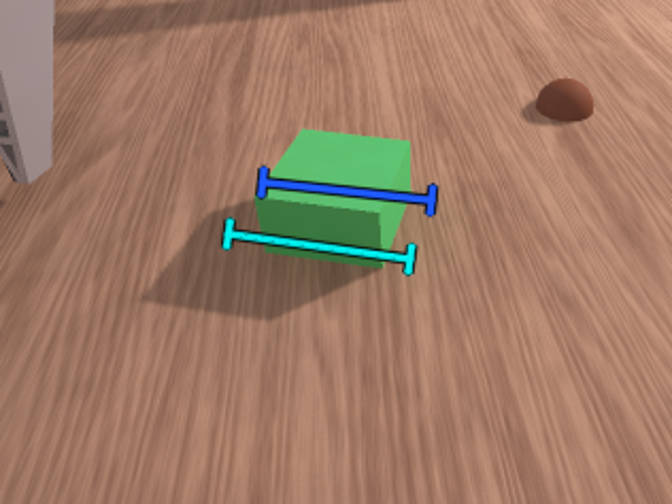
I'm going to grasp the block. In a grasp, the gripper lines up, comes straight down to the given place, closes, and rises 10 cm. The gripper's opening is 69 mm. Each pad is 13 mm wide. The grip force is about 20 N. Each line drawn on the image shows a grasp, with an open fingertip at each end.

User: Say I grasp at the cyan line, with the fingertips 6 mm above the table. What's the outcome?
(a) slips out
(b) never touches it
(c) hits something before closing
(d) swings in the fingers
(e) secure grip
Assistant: e
